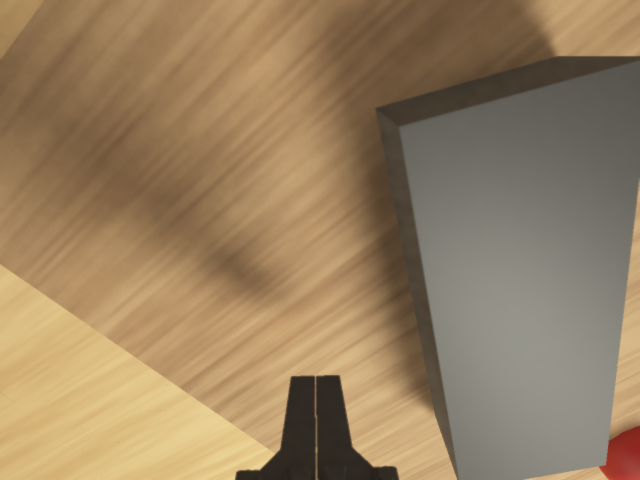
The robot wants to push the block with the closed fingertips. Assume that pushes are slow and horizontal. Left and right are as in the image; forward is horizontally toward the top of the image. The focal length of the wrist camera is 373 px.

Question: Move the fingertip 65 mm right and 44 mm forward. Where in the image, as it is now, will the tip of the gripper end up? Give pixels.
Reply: (500, 291)

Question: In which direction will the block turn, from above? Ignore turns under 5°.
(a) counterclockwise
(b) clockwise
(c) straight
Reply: b

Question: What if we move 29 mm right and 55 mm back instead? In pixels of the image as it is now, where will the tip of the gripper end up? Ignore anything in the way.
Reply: (378, 470)

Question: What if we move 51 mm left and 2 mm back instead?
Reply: (188, 391)
